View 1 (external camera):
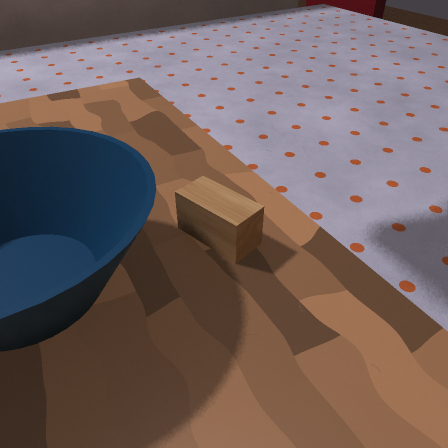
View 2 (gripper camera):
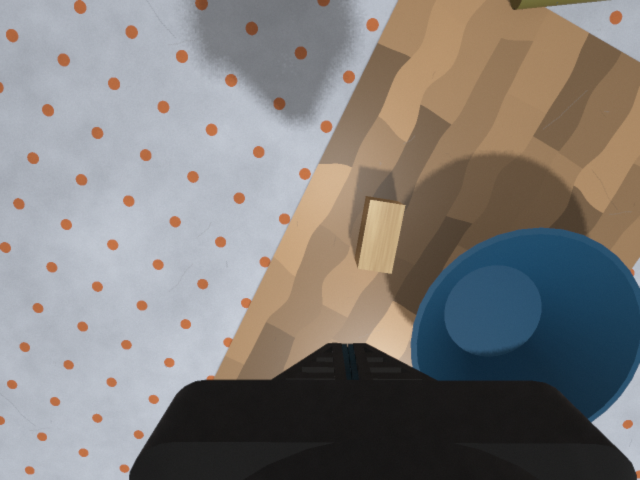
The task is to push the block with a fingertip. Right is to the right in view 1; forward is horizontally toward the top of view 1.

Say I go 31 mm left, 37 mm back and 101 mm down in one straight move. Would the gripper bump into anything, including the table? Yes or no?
Yes
